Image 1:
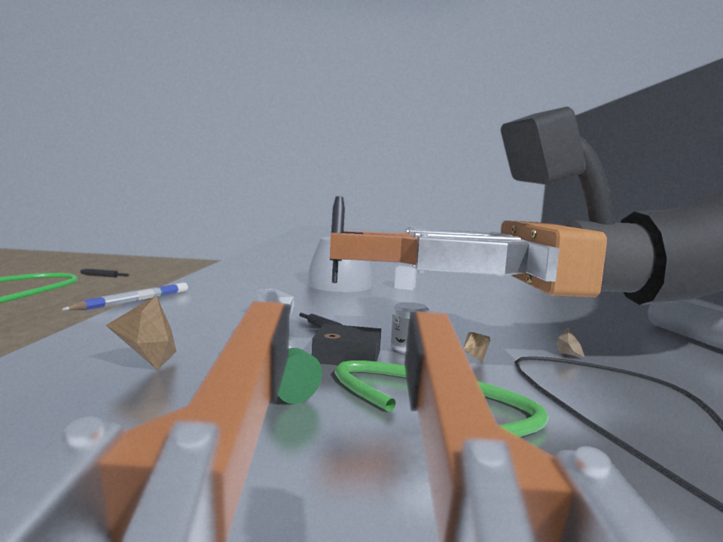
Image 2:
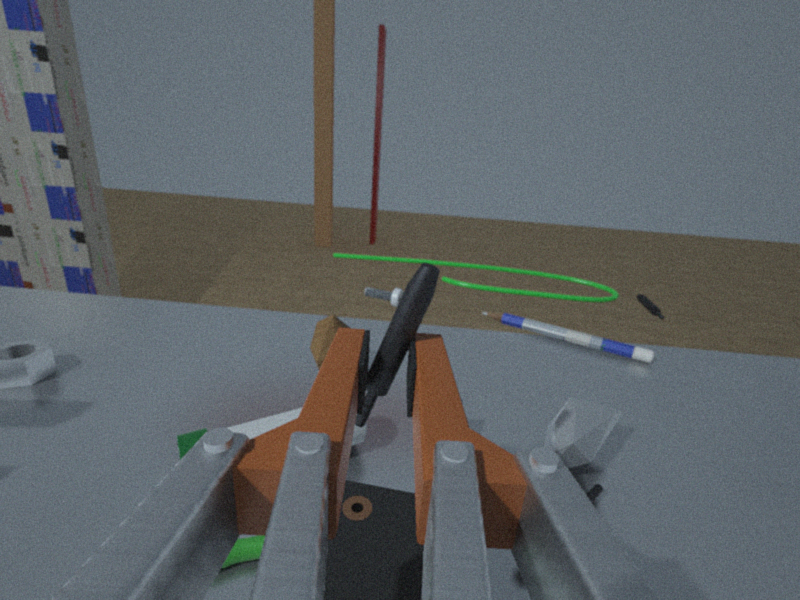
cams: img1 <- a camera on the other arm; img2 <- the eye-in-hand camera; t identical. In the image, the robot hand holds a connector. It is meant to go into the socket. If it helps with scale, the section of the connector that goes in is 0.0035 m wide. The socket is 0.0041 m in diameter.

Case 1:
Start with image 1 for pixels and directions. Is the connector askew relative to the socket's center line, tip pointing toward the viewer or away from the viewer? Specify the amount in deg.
18° toward
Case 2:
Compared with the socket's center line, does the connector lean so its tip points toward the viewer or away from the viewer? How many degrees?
18° toward
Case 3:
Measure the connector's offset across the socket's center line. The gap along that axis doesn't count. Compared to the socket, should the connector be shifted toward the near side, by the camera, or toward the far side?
Toward the far side, 0.6 mm.
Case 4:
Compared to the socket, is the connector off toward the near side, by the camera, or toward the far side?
Toward the near side, 0.6 mm.
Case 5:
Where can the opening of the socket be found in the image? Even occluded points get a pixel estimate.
[332, 336]
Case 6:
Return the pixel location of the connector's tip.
[334, 283]
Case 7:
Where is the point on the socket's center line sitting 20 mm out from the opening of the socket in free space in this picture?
[333, 304]
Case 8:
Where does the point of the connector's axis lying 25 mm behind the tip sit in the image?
[336, 242]
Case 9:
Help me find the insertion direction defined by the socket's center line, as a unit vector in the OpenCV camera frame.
[-0.05, 0.99, 0.16]
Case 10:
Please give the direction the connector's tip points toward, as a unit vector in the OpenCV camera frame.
[-0.05, 0.98, -0.17]
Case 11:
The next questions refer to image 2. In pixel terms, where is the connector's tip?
[358, 424]
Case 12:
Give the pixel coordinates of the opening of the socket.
[357, 507]
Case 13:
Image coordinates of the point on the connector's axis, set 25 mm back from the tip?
[389, 356]
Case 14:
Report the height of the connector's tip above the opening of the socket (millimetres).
33.0
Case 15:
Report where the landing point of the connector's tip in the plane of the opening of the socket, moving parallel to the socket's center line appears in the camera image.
[355, 507]
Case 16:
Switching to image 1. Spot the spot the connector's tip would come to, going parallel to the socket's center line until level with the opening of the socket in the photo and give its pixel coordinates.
[332, 336]
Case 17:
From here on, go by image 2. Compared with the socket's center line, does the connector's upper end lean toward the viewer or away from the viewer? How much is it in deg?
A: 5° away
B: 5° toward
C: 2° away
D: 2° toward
D
